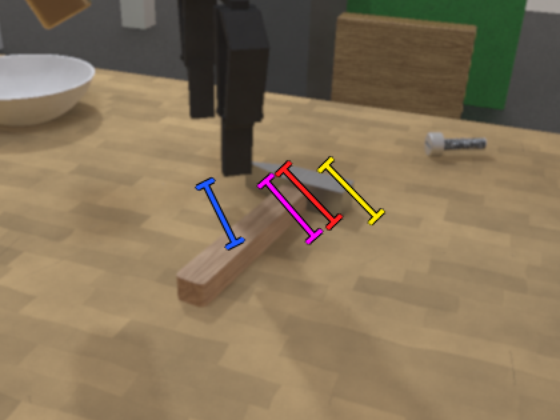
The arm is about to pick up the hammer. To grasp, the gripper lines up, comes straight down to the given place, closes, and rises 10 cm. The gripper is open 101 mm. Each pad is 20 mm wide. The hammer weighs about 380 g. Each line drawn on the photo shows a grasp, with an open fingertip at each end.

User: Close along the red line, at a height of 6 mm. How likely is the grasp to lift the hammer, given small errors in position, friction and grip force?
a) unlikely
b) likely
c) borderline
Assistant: b
